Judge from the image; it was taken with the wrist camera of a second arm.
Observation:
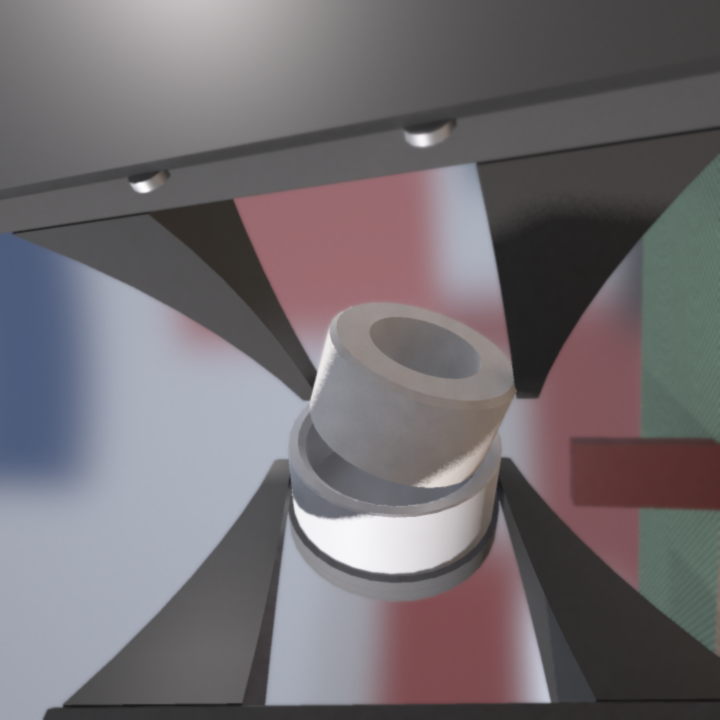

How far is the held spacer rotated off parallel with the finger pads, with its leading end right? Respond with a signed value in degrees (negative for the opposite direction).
-25

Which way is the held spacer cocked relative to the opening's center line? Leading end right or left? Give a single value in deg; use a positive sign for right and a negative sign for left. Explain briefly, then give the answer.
Leading end at (398, 422)
10 mm back along its center line: (411, 384)
If it were straight, that would be at (399, 384)
The difference has a component of 12.8 px right
At about 4.84 px/mm, that's 12.8 / 4.84 = 2.6 mm
Its back end leans asin(2.6 / 10) = 15° that way, so its leading end points left
Answer: -15

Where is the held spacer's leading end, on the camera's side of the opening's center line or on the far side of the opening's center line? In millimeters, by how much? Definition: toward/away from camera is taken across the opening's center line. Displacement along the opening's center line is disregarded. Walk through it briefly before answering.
Leading end at (398, 422), opening at (393, 434)
Gap along the axis ≈ 5.4 mm
Pushed straight in, it lands at (397, 441)
Its miss has a component of 6.6 px towards the camera
Scale that way ≈ 2.91 px/mm
Offset = 6.6 / 2.91 = 2.3 mm
Answer: camera's side, 2.3 mm

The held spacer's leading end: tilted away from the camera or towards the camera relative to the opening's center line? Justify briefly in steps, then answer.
If it were straight, the held spacer would be seen about 52° from end-on
It's seen about 56° from end-on
Its back end leans 56 - 52 = 4° away from the camera, so its leading end points towards the camera
Answer: towards

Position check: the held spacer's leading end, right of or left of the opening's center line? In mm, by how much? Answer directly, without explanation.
right, 0.9 mm

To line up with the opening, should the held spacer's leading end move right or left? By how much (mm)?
left, 0.9 mm
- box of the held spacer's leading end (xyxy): [309, 371, 484, 486]
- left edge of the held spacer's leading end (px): (310, 399)
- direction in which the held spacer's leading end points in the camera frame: [-0.25, 0.84, 0.48]
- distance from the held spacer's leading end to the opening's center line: 2.5 mm
